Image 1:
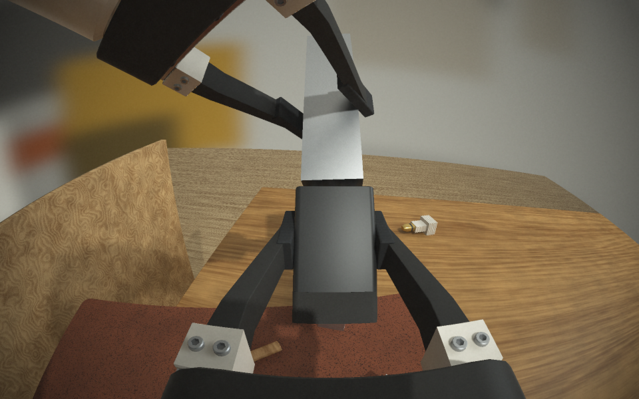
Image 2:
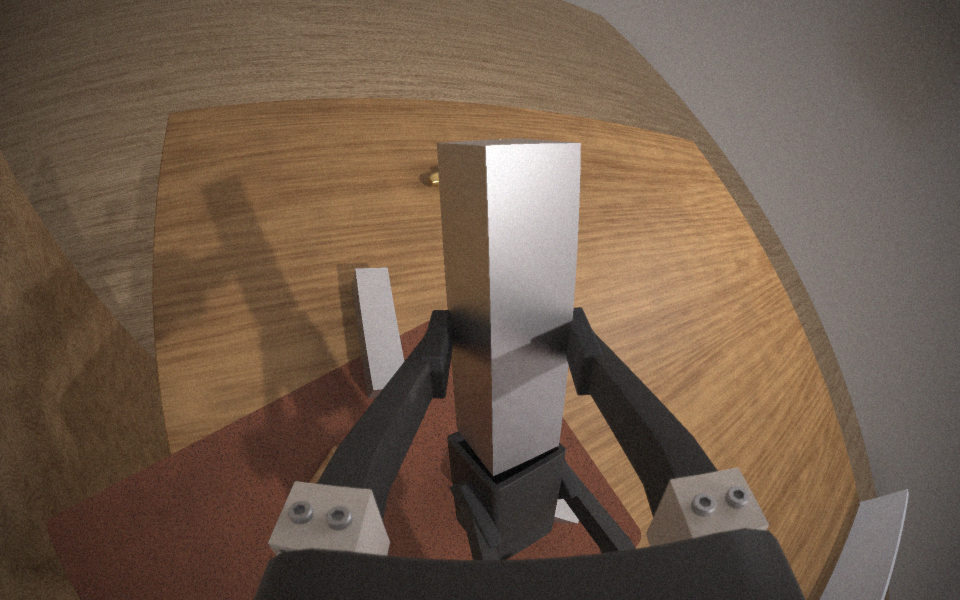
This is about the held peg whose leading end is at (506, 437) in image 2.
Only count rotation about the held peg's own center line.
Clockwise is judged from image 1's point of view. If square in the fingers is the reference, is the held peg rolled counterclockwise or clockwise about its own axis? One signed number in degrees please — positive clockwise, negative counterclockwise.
30
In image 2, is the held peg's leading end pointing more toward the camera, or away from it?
away
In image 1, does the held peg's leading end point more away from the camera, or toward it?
toward
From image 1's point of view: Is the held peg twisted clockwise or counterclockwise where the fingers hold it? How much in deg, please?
30° clockwise
